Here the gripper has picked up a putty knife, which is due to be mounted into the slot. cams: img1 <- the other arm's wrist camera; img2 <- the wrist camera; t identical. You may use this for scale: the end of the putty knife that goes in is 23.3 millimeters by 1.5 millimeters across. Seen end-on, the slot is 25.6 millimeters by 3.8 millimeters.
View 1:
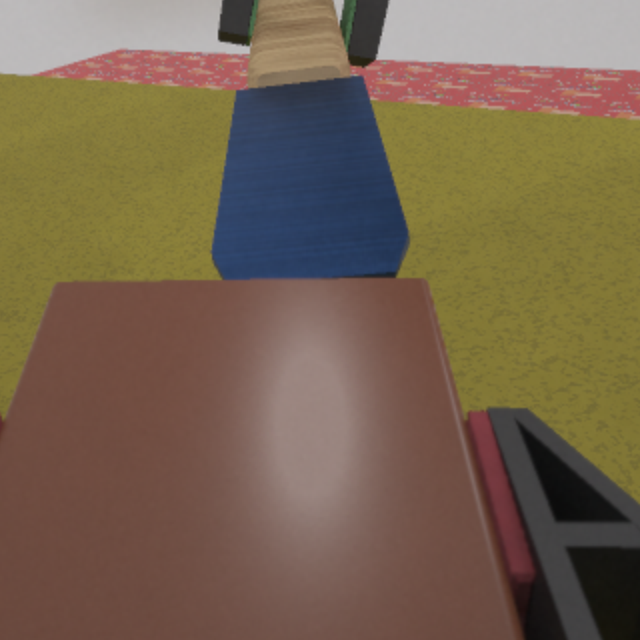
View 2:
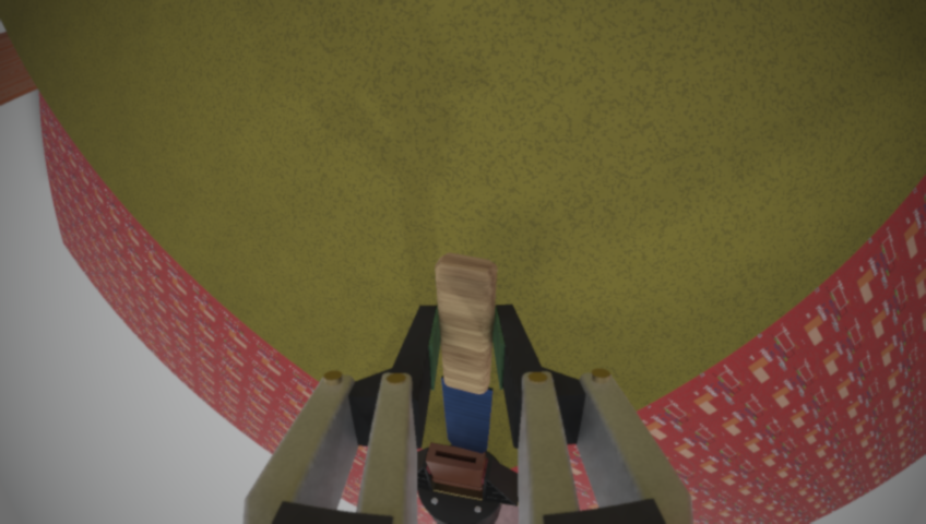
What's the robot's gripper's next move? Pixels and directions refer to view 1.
Swing the putty knife's back end 6° nearer to the camera, pivoting on its tip. Roll it 6° anticlockwise, as seen from its back end. Shift the putty knife 7 mm to the left and 2 mm nearer to the camera. Then guide it straight in.
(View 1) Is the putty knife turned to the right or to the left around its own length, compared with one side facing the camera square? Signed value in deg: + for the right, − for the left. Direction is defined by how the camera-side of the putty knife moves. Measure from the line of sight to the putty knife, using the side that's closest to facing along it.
-3
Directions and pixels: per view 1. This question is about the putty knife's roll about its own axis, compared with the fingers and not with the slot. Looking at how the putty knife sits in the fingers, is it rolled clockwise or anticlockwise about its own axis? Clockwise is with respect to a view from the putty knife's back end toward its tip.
clockwise
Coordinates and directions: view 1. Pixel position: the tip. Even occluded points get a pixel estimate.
(311, 282)
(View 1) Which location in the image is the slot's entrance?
(240, 334)
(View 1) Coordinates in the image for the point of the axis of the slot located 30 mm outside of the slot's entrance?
(248, 182)
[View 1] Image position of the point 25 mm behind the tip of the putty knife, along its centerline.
(305, 189)
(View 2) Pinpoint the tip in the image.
(467, 449)
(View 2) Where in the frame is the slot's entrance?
(455, 456)
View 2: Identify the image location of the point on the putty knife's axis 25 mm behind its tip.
(467, 430)
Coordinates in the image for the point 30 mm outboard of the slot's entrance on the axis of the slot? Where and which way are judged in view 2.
(452, 440)
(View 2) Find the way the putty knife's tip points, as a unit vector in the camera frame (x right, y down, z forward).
[0.01, 0.79, 0.61]
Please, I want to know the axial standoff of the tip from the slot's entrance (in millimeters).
12
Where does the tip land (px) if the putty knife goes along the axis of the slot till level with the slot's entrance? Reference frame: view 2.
(468, 455)
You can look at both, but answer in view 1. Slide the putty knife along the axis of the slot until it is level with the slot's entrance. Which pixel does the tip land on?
(316, 354)
